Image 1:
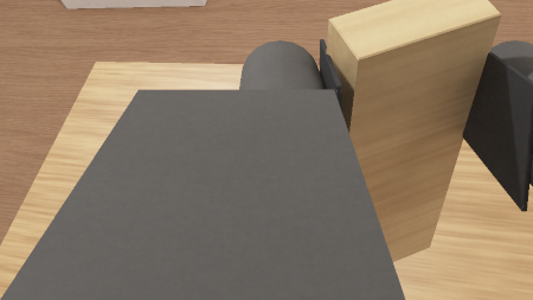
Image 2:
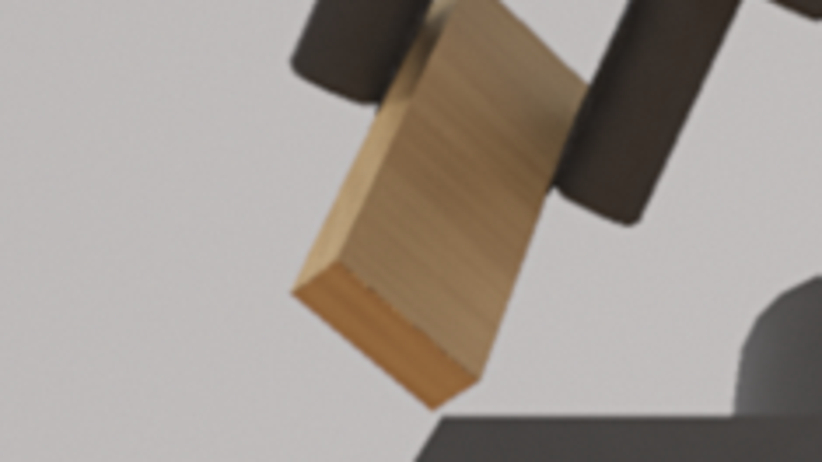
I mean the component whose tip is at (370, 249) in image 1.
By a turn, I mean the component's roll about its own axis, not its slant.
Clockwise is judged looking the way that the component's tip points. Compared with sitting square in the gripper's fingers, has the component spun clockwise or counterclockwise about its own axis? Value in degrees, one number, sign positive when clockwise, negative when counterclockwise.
-23
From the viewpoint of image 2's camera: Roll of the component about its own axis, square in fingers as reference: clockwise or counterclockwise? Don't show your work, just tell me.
clockwise
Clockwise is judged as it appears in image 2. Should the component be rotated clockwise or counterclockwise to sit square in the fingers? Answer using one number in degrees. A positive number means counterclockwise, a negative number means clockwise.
23
